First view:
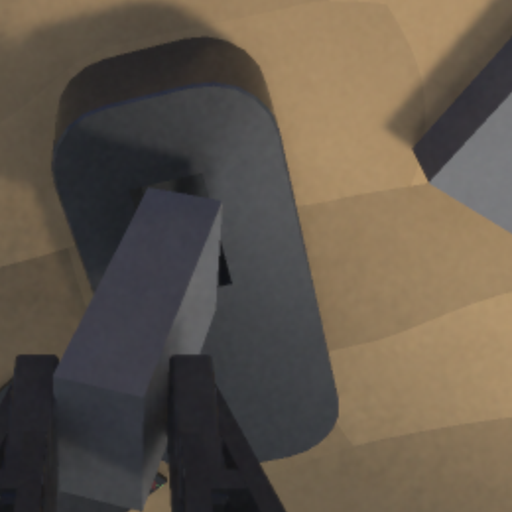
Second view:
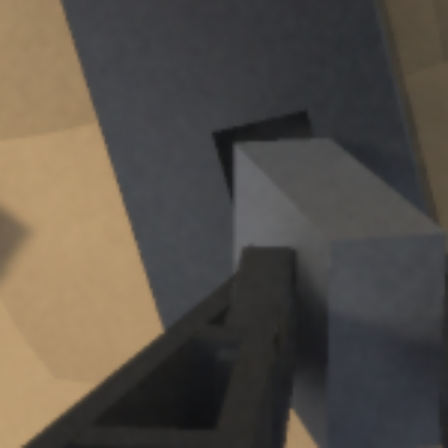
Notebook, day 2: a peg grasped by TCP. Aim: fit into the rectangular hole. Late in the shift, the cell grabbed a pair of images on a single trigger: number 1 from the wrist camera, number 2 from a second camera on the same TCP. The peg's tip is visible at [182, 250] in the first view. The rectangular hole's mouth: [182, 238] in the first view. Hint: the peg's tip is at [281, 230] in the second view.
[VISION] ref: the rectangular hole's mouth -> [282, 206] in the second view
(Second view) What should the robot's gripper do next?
Swing the peg's tail end 17° to the left and 8° further from the camera, pivoting on its tip. Twist it 16° anticlockwise, as seen from its tail end. Move the peg 1 mm nearer to the camera. Then guide it straight in.
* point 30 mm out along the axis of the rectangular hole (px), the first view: [195, 380]
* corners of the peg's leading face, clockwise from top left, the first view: [148, 187], [222, 200], [215, 309], [146, 295]
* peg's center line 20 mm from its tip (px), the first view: [140, 349]
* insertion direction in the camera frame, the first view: [-0.01, -0.52, 0.85]
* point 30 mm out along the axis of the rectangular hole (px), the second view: [260, 322]
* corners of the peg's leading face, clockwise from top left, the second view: [233, 142], [329, 138], [326, 314], [233, 321]
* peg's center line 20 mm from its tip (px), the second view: [333, 289]
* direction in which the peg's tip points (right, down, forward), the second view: [-0.30, -0.25, 0.92]
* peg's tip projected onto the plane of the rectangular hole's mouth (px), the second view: [284, 215]
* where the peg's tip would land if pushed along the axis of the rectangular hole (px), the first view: [181, 232]
